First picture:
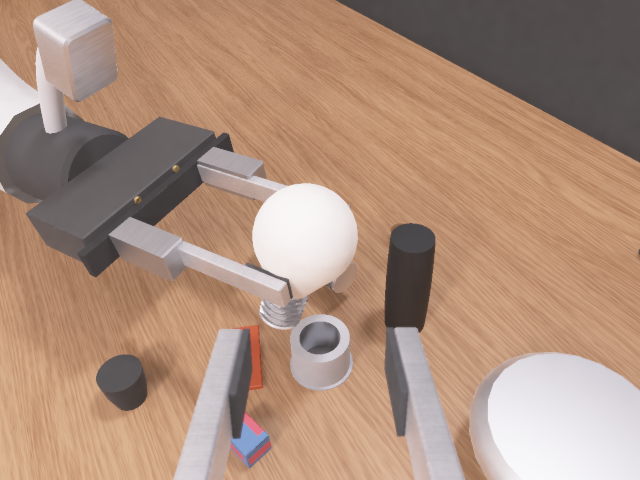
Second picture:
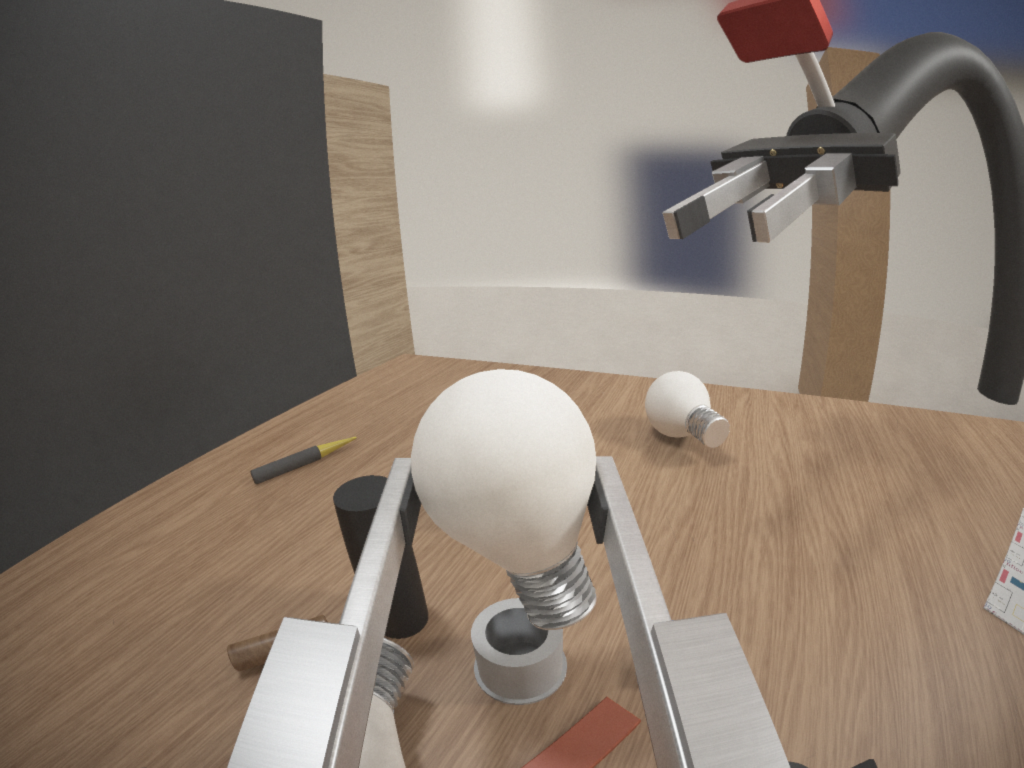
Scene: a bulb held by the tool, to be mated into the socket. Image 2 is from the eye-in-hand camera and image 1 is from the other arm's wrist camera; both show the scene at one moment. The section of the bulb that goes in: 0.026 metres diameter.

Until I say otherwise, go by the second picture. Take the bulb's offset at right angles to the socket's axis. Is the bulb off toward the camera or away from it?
toward
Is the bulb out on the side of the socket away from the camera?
No
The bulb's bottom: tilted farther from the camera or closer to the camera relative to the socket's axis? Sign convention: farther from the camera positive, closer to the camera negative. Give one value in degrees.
-11
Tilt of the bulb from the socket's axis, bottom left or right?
right
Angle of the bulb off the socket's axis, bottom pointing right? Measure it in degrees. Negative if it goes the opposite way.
+16
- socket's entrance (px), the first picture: (319, 337)
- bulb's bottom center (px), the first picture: (279, 315)
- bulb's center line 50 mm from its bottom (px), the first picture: (301, 249)
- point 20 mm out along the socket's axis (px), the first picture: (318, 317)
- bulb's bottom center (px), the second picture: (562, 607)
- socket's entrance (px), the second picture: (516, 630)
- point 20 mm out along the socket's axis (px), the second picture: (513, 599)
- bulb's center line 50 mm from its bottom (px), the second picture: (513, 486)
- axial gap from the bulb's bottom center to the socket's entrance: 31 mm
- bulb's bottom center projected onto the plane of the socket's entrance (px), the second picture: (562, 656)
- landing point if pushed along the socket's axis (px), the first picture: (284, 346)
